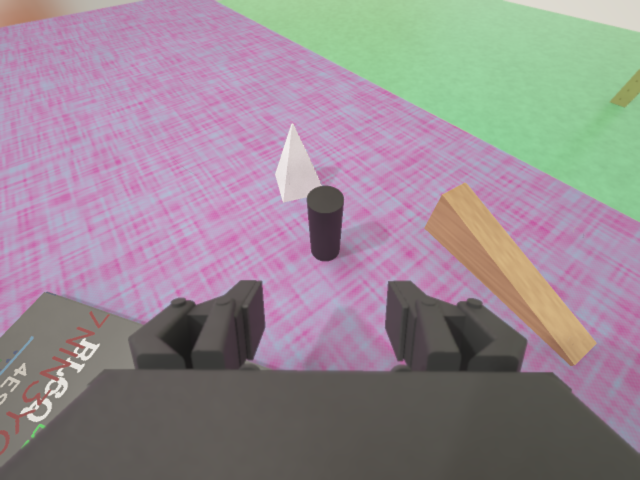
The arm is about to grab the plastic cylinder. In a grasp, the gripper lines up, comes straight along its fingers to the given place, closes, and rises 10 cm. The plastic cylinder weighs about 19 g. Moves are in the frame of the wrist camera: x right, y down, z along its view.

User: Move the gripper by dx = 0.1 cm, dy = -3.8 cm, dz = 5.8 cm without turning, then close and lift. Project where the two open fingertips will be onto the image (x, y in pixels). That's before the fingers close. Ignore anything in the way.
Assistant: (284, 225) and (364, 225)

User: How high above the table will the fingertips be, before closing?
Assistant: 3.2 cm

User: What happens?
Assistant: It's held firmly, and lifts cleanly.
